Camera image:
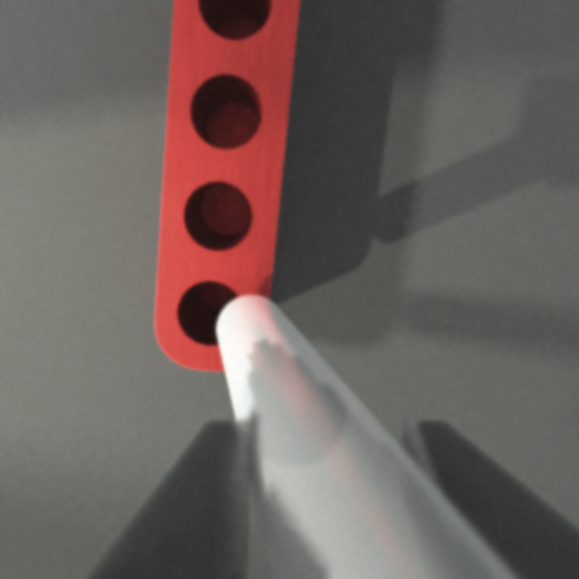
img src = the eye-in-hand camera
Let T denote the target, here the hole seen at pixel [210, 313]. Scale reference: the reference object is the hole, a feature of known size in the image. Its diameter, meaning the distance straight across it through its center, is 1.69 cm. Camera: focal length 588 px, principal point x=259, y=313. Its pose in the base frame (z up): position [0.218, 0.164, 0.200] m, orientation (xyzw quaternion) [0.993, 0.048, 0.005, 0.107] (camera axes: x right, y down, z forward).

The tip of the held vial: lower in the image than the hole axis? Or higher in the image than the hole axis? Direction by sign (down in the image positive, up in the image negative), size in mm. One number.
0.7
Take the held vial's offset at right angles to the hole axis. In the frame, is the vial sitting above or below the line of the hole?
Below
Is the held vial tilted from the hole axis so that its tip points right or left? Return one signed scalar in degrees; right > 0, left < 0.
-7
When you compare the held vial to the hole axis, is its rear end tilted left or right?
Right
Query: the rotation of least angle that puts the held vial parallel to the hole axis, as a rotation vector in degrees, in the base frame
[3, -6, 0]
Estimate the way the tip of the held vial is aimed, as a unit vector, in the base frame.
[-0.11, -0.05, -0.99]
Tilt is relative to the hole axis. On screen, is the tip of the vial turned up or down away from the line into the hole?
down
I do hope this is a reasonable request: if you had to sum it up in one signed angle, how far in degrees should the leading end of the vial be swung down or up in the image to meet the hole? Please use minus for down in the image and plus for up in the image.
+2°
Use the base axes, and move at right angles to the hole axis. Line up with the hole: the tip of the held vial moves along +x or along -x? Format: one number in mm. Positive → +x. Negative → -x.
-10.4
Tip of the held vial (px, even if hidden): x=251, y=327
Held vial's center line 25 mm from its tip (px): x=264, y=354
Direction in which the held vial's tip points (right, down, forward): [-0.12, -0.18, 0.98]
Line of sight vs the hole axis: 13 degrees
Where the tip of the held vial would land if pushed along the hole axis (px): x=251, y=316
